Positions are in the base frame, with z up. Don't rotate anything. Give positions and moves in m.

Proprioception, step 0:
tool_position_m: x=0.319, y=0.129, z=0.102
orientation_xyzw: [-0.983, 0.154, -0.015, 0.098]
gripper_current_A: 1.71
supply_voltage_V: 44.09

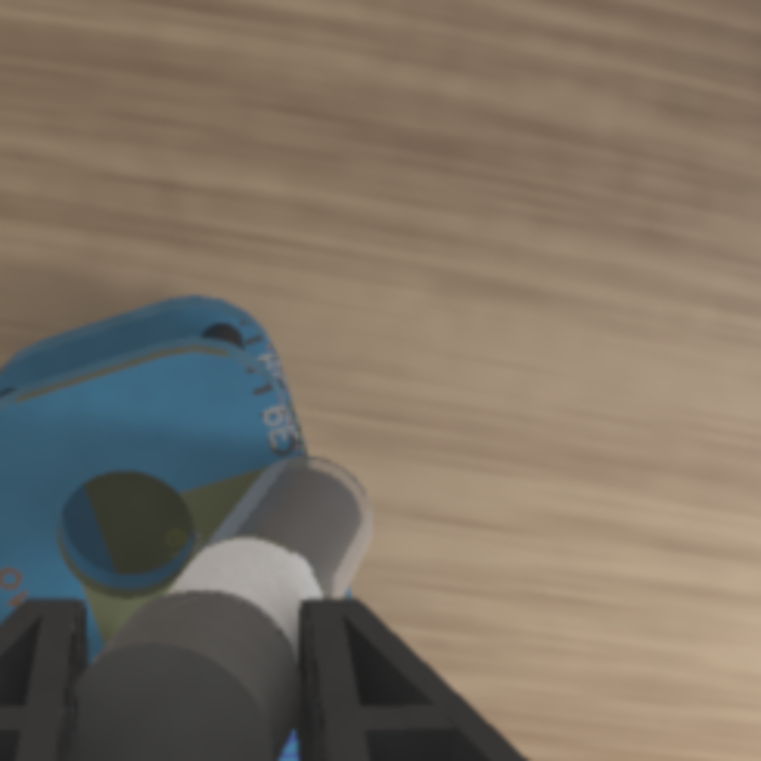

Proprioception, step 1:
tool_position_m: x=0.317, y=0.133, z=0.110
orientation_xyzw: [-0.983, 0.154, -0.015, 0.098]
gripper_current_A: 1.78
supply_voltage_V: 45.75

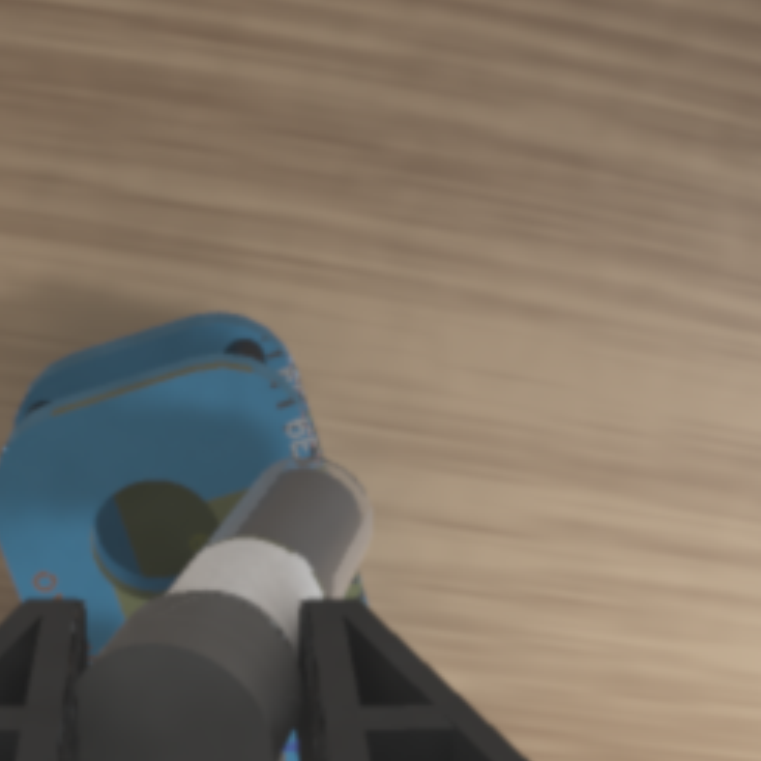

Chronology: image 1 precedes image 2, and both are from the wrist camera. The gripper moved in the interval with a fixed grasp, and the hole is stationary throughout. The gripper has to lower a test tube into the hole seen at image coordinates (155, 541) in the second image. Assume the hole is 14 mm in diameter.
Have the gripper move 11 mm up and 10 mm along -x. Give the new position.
x=0.307, y=0.133, z=0.121
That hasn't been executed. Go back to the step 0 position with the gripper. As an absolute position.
x=0.319, y=0.129, z=0.102
